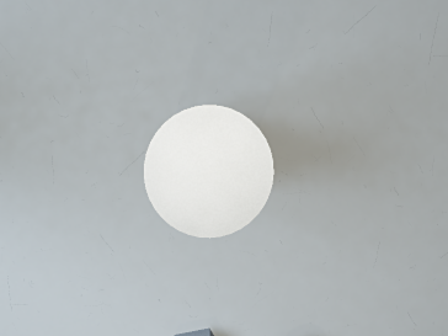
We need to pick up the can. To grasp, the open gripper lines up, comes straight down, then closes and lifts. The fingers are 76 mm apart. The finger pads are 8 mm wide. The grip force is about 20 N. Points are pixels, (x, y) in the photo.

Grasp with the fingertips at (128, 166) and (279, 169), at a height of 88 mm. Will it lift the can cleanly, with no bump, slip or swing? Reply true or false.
true
